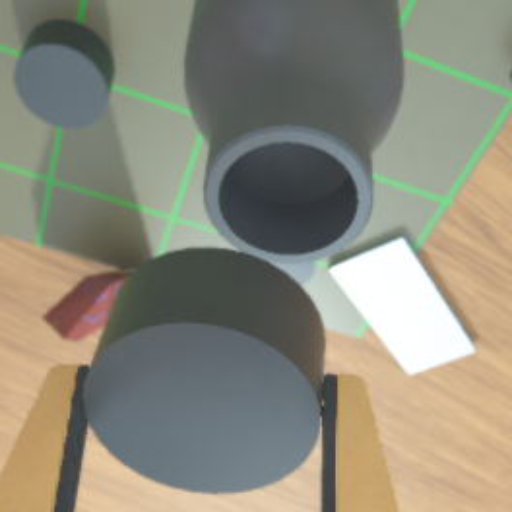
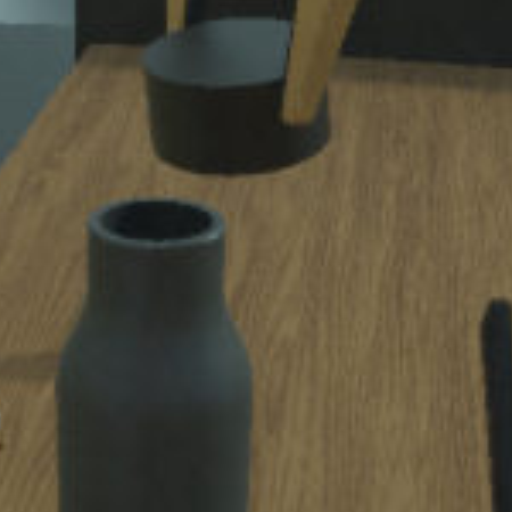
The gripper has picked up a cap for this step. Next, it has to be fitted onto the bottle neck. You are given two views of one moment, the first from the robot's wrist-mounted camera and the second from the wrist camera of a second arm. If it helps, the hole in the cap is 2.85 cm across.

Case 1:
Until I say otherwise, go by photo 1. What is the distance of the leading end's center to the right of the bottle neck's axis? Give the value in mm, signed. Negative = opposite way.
-9
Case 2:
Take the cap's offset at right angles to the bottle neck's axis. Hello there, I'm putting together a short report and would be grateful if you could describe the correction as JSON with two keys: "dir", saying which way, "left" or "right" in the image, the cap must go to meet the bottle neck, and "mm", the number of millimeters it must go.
{"dir": "right", "mm": 9}
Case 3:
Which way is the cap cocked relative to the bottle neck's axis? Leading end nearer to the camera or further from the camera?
further
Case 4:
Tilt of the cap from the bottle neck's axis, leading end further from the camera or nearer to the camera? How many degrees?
8° further
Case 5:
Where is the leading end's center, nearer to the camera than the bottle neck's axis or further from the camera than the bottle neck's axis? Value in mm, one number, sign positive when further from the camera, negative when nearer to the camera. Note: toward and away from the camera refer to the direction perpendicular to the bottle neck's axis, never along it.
13
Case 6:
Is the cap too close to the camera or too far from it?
Too far
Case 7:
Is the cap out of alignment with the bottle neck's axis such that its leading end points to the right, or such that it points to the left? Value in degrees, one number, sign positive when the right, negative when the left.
3
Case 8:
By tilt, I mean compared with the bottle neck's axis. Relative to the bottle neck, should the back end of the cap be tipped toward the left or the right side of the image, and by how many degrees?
Toward the right side, 3 degrees
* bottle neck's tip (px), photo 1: [288, 202]
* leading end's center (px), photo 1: [217, 337]
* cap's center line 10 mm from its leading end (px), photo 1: [209, 381]
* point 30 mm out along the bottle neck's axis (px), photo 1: [281, 346]
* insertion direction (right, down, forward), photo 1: [0.02, -0.80, 0.60]
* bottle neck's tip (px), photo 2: [156, 220]
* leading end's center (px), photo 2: [241, 137]
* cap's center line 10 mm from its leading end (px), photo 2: [237, 88]
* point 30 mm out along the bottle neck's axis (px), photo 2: [157, 68]
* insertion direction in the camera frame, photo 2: [0.00, 0.89, 0.45]
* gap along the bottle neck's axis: 18 mm
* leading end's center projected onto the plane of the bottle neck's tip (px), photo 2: [238, 226]
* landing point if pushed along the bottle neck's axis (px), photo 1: [226, 259]
